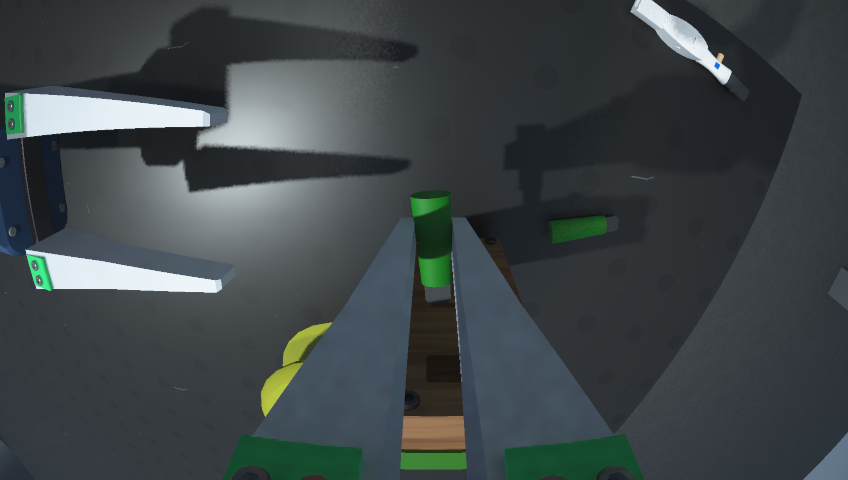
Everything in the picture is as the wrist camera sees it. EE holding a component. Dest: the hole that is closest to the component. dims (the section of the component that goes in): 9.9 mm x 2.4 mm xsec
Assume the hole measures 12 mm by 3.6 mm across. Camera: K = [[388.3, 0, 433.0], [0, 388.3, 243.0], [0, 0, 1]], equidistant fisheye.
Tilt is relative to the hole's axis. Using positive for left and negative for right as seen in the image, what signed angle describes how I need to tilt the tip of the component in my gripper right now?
4°
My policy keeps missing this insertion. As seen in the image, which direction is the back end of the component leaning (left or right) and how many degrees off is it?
Left, 4 degrees
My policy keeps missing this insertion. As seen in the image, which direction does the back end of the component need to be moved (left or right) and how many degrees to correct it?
Right, 4 degrees
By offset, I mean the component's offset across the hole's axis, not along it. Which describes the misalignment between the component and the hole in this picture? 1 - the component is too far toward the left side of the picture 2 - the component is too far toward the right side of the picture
1
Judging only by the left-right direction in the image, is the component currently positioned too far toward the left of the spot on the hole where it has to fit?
Yes
